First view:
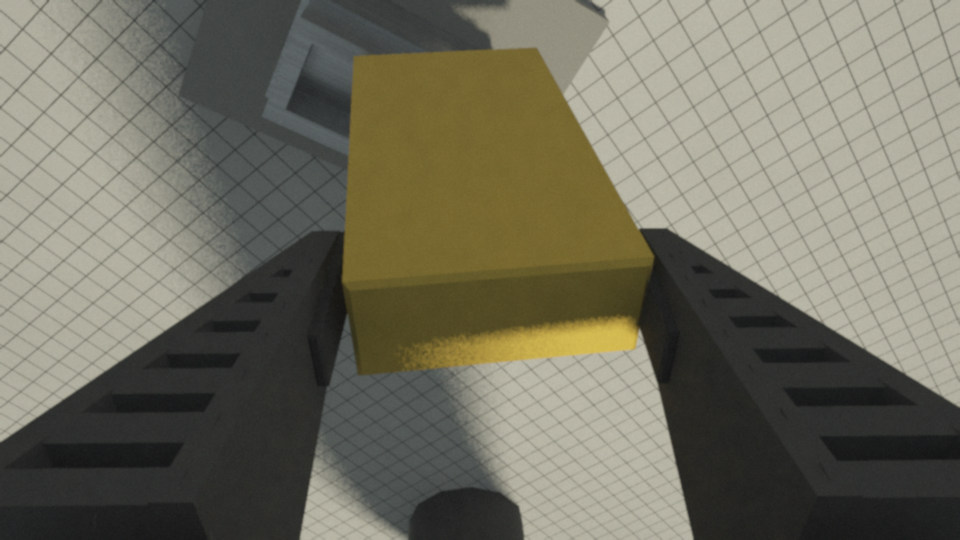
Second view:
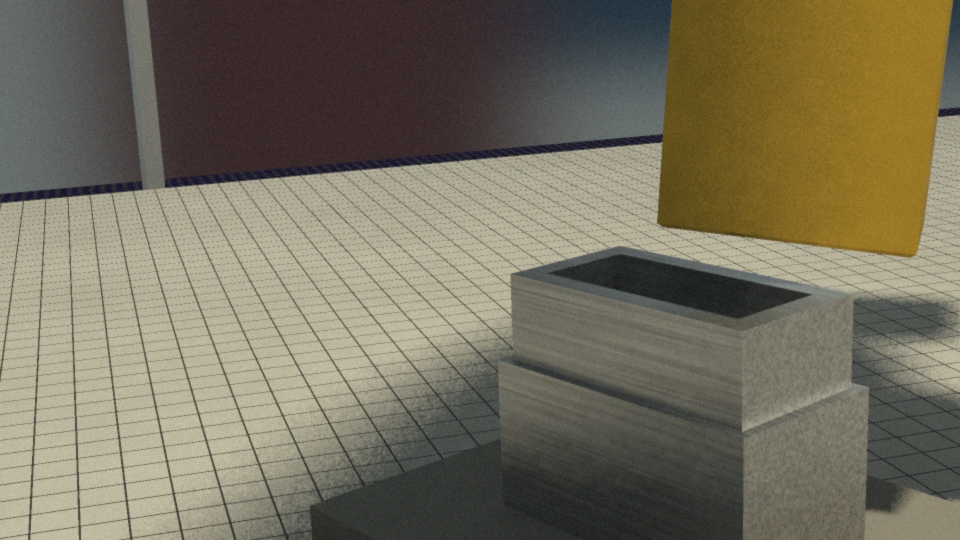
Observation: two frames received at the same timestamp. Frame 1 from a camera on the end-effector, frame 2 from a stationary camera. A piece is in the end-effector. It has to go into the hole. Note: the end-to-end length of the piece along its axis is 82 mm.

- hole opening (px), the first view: (378, 116)
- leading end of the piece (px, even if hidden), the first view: (447, 87)
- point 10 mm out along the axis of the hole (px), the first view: (375, 132)
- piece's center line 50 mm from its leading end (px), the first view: (473, 200)
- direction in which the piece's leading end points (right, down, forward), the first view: [-0.13, -0.61, 0.78]
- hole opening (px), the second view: (673, 283)
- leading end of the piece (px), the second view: (790, 229)
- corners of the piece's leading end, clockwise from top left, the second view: (683, 204), (917, 231), (910, 257), (662, 227)
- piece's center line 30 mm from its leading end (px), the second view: (808, 49)
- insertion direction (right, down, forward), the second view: [0.04, 0.97, 0.25]
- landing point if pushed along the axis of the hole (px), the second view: (789, 273)
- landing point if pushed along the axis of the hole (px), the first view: (447, 75)

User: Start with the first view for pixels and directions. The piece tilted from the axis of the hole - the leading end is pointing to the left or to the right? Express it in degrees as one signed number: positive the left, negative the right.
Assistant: 5

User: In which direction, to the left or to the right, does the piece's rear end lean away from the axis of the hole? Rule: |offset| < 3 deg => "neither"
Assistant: right

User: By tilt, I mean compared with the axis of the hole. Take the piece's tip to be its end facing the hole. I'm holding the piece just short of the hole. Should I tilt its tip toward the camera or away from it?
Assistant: Away from the camera.

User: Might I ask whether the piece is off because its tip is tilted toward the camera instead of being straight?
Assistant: Yes

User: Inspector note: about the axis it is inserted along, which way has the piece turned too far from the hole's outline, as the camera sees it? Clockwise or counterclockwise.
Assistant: counterclockwise

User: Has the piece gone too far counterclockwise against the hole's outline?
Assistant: Yes

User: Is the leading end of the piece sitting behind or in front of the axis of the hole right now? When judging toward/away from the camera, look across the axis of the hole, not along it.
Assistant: in front

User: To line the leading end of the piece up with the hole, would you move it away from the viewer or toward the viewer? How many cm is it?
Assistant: away, 1.26 cm

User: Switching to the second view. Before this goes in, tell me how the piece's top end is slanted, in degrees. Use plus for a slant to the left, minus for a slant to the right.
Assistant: -4°

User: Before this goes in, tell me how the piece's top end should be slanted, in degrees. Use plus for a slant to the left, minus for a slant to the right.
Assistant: +4°

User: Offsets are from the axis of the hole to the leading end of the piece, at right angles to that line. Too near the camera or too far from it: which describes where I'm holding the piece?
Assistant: Too far from it.
